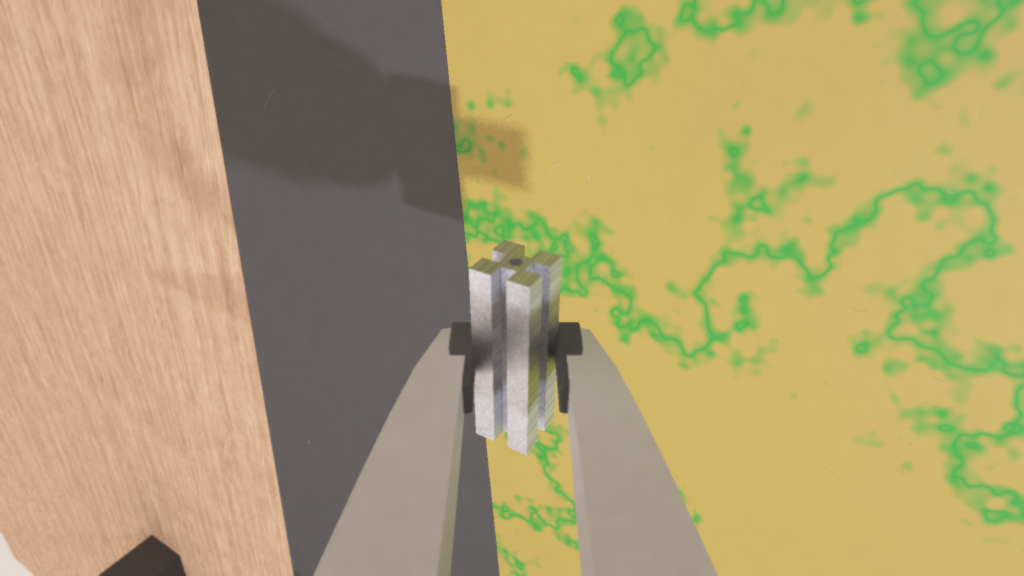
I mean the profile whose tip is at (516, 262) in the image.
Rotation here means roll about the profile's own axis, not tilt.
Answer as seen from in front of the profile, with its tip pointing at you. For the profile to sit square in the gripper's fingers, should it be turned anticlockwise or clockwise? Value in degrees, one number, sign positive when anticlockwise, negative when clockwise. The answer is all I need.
30

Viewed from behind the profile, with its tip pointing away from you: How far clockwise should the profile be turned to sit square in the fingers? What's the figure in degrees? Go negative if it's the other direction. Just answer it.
30

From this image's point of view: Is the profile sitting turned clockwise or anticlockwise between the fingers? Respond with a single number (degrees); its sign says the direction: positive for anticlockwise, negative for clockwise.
-30
